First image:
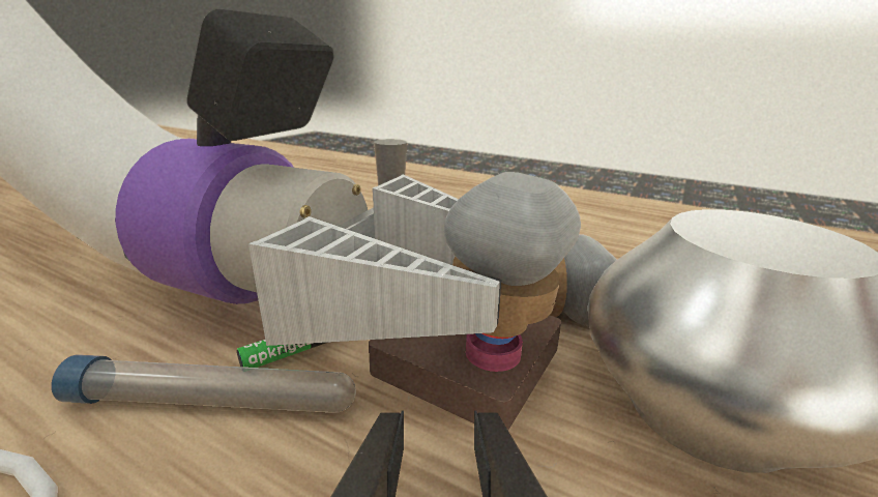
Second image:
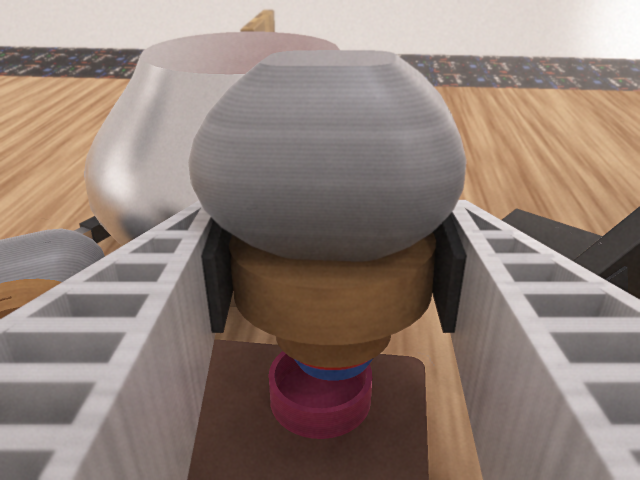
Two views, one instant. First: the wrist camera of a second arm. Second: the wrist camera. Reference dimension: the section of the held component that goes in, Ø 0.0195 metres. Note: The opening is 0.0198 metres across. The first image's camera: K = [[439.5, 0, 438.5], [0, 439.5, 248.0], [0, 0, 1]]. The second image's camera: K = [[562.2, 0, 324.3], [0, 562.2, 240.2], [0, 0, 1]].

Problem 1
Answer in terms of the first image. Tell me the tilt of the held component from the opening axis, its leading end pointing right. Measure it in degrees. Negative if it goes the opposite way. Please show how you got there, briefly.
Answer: Leading end at (493, 332)
50 mm back along its center line: (516, 212)
If it were straight, that would be at (503, 210)
The difference has a component of 13.1 px right
At about 2.95 px/mm, that's 13.1 / 2.95 = 4.4 mm
Its top leans asin(4.4 / 50) = 5° that way, so its leading end points left
So: -5
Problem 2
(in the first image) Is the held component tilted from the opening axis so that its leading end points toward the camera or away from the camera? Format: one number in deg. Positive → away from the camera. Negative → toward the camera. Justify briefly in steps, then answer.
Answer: Leading end at (493, 332)
50 mm back along its center line: (516, 212)
If it were straight, that would be at (503, 210)
The difference has a component of 0.3 px toward the camera
At about 0.92 px/mm, that's 0.3 / 0.92 = 0.3 mm
Its top leans asin(0.3 / 50) = 0° that way
So: 0
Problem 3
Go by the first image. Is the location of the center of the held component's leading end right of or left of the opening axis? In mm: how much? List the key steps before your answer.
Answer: Leading end at (493, 332), opening at (494, 338)
Gap along the axis ≈ 4.5 mm
Pushed straight in, it lands at (492, 341)
Its miss has a component of 1.4 px left
Scale that way ≈ 2.55 px/mm
Offset = 1.4 / 2.55 = 0.5 mm
So: Left, 0.5 mm
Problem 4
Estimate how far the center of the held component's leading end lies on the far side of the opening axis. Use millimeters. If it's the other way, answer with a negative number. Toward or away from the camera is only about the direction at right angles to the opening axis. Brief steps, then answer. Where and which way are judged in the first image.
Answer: The first image: leading end at (493, 332), opening at (494, 338)
The second image: leading end at (333, 356), opening at (320, 373)
Let g be the gap along the axis, d the offset away from the first image's camera, and s the offset to the right in the first image
s ≈ -0.5 mm
In the first image it looks 2.2 mm out along the axis: 0.82 g + 0.57 d = 2.2
In the second image it looks 2.8 mm across the axis (right is positive): -0.97 d - 0.25 s = 2.8
Solving: g = 4.6 mm, d = -2.8 mm
So: -2.8
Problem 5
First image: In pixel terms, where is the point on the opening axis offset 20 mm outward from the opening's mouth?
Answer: (498, 294)
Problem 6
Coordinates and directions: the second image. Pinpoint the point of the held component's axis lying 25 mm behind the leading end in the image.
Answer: (332, 250)
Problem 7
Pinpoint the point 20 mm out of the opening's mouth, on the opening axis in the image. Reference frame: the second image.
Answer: (320, 298)
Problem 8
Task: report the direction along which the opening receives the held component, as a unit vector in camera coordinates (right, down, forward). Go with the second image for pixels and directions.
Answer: [0.00, 0.86, 0.51]
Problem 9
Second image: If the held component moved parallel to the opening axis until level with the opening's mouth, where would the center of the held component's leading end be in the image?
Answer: (333, 372)
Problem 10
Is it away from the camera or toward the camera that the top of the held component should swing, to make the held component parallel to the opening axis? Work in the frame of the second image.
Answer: Toward
